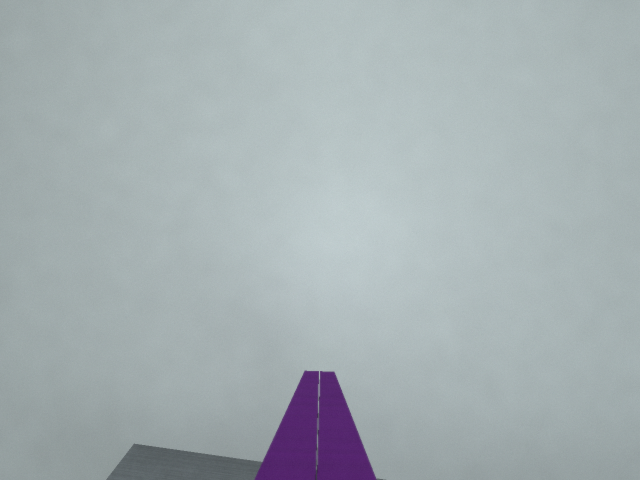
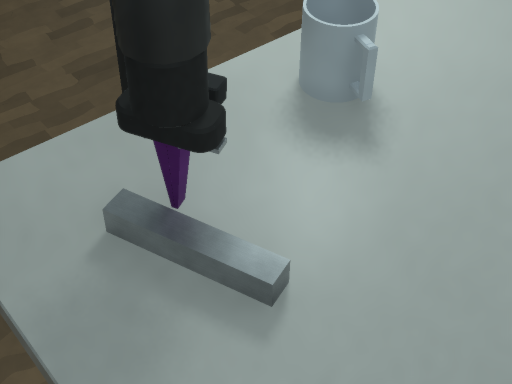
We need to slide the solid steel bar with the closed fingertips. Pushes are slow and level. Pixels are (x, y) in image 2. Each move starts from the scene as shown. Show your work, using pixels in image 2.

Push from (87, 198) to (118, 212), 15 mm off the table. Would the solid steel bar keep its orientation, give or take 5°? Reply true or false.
Center of mass: (194, 245)
The line of the push goes through the center of mass.
That leaves almost no lever to turn it.
Answer: true

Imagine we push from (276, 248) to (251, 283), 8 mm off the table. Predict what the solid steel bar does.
Center of mass: (194, 245)
Looking along the push, its line passes 65 mm left of the center of mass.
Pushing on the left turns it clockwise.
Answer: It slides, and turns clockwise by about 20° (seen from above).

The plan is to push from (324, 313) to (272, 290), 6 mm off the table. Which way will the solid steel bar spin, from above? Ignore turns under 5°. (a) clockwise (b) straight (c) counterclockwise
Center of mass: (194, 245)
Looking along the push, its line passes 4 mm left of the center of mass.
That leaves almost no lever to turn it.
Answer: b
